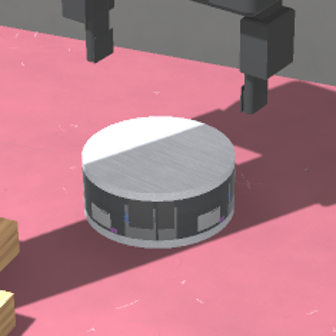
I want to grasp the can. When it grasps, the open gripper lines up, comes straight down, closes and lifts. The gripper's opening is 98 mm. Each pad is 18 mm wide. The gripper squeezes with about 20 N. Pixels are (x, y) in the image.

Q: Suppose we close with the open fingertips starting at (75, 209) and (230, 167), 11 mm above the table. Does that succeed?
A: Yes.
